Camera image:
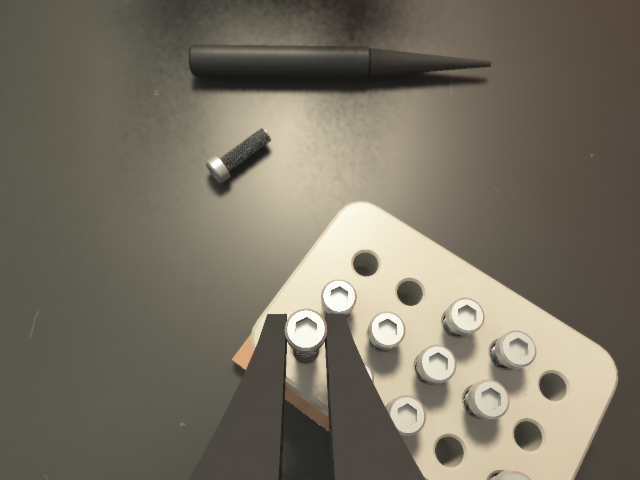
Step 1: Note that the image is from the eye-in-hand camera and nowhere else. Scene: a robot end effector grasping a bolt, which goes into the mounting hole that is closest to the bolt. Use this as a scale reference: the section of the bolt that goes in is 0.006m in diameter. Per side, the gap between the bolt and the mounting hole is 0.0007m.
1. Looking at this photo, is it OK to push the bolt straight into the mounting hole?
Yes. It's lined up and straight, so guide it straight in.
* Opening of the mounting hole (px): [305, 349]
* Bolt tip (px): [306, 346]
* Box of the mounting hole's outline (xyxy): [292, 336, 319, 363]
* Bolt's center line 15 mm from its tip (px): [306, 336]
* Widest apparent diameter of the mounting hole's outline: 28 px
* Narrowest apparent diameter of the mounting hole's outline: 27 px
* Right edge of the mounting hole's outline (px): [319, 349]
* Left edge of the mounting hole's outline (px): [292, 349]
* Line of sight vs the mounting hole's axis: 9°
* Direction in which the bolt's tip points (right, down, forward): [-0.02, 0.36, 0.93]
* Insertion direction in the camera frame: [-0.02, 0.35, 0.93]
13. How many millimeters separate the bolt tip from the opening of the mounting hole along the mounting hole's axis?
Can't tell exactly from nearly end-on: roughly 0 to 9 mm. A side view would help.
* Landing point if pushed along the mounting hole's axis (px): [306, 349]
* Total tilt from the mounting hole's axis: 0°
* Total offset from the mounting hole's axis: 0 mm
